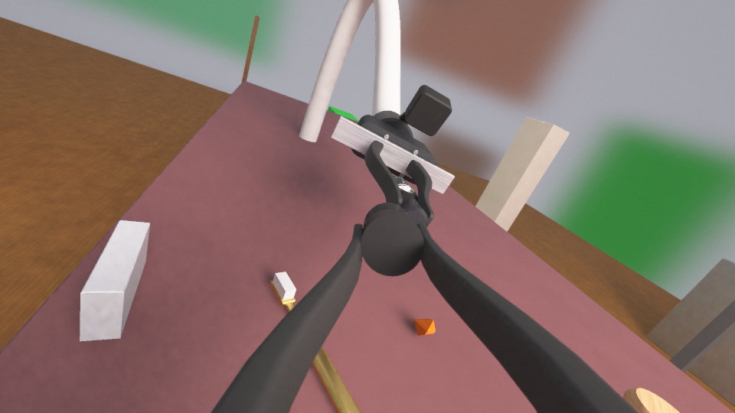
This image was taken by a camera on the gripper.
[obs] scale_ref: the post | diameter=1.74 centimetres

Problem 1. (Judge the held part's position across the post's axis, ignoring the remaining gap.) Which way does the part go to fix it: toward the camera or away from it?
Away from the camera, 6.3 mm.
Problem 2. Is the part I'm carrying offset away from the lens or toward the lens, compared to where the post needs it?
It's offset toward the lens.
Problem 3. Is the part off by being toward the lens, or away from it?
Toward the lens, 6.3 mm.
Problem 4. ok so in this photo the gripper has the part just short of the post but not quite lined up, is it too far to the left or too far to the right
too far to the left
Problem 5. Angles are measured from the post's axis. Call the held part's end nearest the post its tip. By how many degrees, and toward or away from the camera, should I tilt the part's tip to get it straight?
5.4 degrees, toward the camera.
